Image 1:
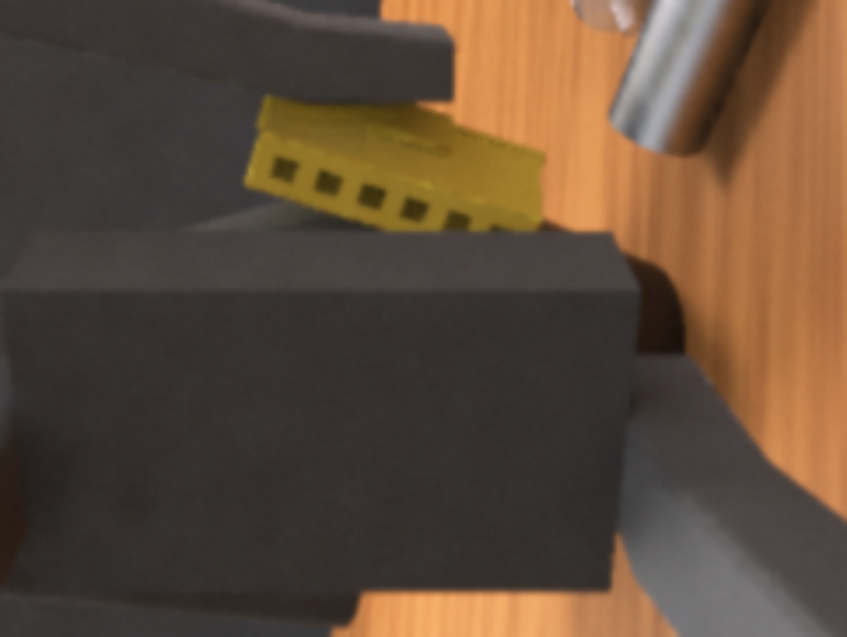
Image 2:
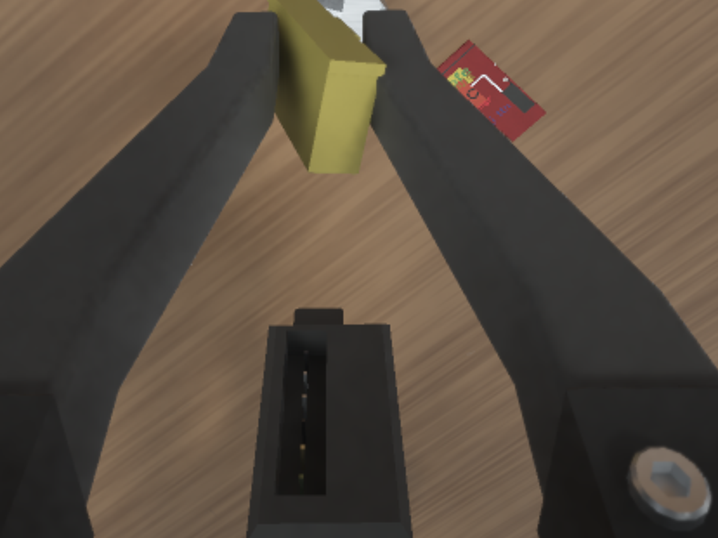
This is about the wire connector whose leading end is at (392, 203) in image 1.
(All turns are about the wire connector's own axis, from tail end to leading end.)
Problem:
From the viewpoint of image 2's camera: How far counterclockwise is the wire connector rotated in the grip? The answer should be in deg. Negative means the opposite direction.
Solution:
18
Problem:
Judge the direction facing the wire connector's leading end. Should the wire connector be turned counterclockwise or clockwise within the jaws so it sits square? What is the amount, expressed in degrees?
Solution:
18 degrees counterclockwise
